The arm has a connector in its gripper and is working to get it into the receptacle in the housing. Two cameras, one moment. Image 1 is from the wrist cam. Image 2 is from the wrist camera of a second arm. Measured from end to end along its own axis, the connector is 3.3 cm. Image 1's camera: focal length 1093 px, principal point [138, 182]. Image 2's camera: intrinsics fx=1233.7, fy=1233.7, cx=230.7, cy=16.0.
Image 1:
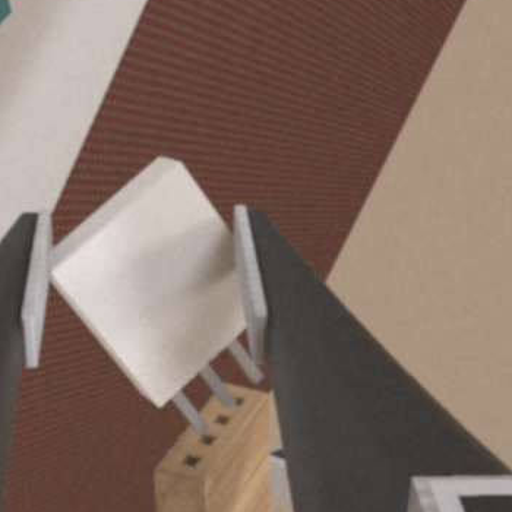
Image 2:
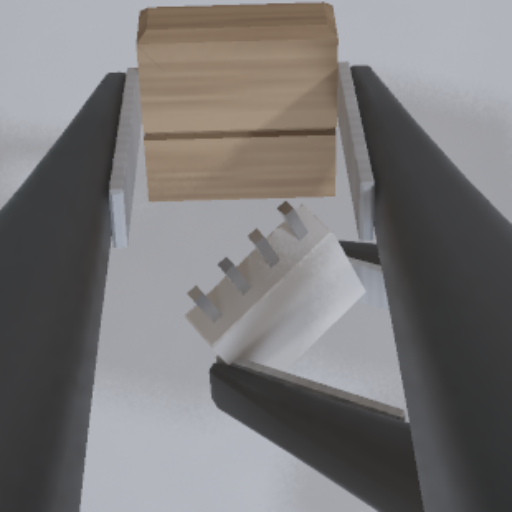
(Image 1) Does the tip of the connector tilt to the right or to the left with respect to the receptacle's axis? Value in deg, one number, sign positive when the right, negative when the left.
30.4
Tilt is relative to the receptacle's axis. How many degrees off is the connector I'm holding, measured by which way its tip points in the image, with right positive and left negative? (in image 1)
30.4°
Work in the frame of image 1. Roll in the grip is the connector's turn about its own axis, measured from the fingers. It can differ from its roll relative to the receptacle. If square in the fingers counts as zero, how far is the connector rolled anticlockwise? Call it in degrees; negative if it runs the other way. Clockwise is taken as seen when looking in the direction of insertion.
26.9
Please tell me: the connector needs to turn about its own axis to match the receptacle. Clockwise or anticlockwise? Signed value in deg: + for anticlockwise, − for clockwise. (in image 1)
35.6
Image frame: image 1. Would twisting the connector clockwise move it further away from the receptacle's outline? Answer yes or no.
Yes
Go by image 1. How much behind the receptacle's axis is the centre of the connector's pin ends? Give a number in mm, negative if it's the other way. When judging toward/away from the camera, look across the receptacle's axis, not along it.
-1.6
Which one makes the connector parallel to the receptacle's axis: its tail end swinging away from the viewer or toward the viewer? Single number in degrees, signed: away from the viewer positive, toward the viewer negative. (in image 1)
3.0
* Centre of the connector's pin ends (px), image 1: [244, 391]
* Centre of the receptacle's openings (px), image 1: [214, 428]
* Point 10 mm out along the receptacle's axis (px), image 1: [211, 366]
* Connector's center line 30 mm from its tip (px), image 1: [118, 226]
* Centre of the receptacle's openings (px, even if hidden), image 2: [241, 182]
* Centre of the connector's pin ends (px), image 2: [240, 250]
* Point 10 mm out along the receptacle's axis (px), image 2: [243, 244]
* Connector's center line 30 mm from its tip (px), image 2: [295, 324]
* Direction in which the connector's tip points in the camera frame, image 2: [-0.27, -0.51, -0.82]
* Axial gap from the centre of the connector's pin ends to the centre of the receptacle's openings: 7.0 mm
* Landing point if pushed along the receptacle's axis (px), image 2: [239, 206]
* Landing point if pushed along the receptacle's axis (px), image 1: [245, 434]
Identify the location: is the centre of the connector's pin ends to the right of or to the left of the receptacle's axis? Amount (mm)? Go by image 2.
Left, 0.4 mm
